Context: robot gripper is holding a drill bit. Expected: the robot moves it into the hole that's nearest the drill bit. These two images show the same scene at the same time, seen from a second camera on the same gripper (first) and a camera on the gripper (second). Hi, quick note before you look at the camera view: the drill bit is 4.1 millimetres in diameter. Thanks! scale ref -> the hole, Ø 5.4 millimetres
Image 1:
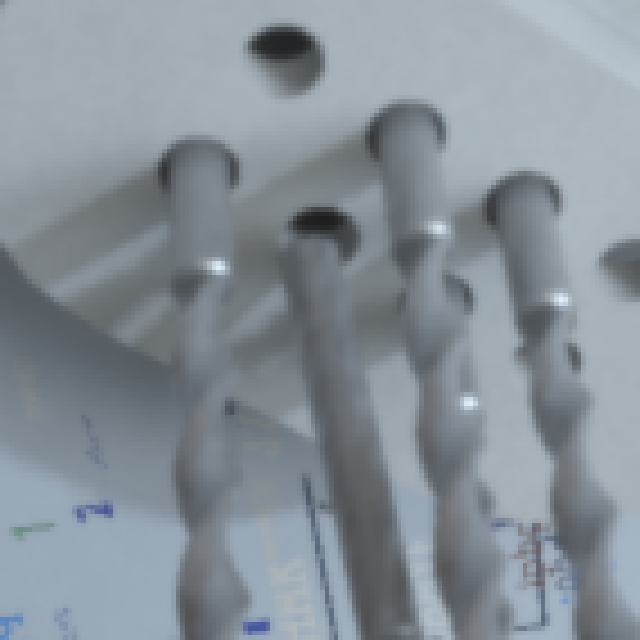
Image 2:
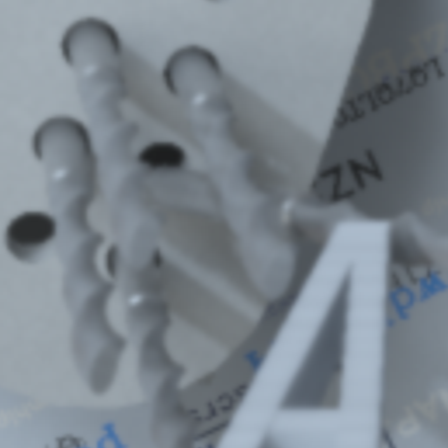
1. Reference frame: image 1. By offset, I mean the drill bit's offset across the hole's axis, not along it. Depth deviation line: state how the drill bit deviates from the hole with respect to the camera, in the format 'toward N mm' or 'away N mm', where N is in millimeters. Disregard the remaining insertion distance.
toward 1 mm
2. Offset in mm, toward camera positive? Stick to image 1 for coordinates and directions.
1 mm
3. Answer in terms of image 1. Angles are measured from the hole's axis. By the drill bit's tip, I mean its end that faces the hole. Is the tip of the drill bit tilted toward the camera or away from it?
toward
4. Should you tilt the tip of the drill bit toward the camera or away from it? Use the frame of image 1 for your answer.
away
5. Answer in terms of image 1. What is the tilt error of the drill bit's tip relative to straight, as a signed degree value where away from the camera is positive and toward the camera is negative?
-21°
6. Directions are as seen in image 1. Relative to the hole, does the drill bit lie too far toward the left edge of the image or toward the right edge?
It lies too far toward the left edge.
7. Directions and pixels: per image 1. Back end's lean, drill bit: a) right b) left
a
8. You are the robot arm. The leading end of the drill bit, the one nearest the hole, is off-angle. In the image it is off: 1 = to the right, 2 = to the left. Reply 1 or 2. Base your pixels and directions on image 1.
2
